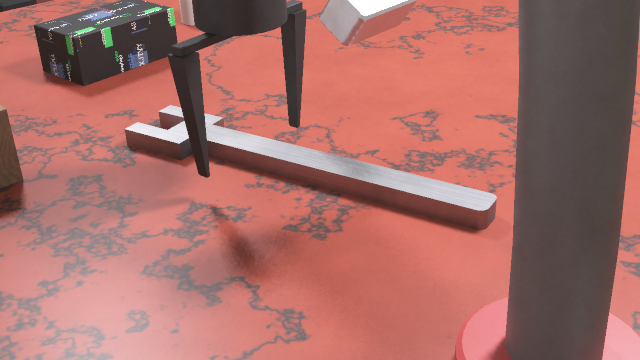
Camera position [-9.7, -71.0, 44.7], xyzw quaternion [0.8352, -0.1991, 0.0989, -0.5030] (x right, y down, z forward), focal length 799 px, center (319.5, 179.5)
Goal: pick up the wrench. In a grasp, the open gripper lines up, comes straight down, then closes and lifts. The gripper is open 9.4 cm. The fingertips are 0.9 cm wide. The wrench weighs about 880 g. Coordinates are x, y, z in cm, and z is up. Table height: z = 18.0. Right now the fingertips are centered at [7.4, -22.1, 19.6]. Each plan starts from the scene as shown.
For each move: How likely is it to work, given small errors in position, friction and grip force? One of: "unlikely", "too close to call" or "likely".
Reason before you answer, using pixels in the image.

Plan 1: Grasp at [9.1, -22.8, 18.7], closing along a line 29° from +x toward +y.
Open fingertips: [235, 186] and [316, 136]
Their height above the table: 0.7 cm
Way in: clear.
The fingers overlap it by 0.8 cm from their tips.
Width at the pads: 2.4 cm
Once gripped, the pads press on it head-on.
Weight: about 880 g
Center of mass: [284, 159], 0.4 cm horizontally from the middle of where it's gripped
The pads can hold that.
Answer: likely

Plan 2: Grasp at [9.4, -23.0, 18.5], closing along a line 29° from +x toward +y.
Open fingertips: [241, 188] and [322, 138]
Their height above the table: 0.5 cm
Way in: clear.
The fingers overlap it by 0.9 cm from their tips.
Width at the pads: 2.4 cm
Once gripped, the pads press on it head-on.
Weight: about 880 g
Center of mass: [284, 159], 0.0 cm horizontally from the middle of where it's gripped
The pads can hold that.
Answer: likely

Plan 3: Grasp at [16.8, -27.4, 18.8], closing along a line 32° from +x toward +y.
Open fingertips: [371, 186] and [432, 134]
Their height above the table: 0.8 cm
Way in: a finger hits the wrench at [375, 181].
Answer: unlikely

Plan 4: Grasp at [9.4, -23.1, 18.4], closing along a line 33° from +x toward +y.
Open fingertips: [245, 191] and [318, 138]
Their height above the table: 0.4 cm
Way in: clear.
The fingers overlap it by 1.0 cm from their tips.
Width at the pads: 2.3 cm
Once gripped, the pads press on it head-on.
Weight: about 880 g
Center of mass: [284, 159], 0.1 cm horizontally from the middle of where it's gripped
The pads can hold that.
Answer: likely

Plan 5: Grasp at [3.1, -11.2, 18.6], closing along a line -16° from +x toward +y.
Open fingertips: [96, 126] and [213, 114]
Their height above the table: 0.6 cm
Way in: clear.
The fingers overlap it by 0.8 cm from their tips.
They meet a corner or a slope.
That's too steep for friction to hold.
Answer: unlikely

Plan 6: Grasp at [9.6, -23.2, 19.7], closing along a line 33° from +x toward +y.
Open fingertips: [247, 174] and [320, 123]
Their height above the table: 1.7 cm
Way in: clear.
Between the pads: nothing. They close 0.3 cm short of it.
Answer: unlikely

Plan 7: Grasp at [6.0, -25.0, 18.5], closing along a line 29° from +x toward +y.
Open fingertips: [202, 214] and [291, 158]
Their height above the table: 0.5 cm
Way in: a finger hits the wrench at [286, 146].
Answer: unlikely
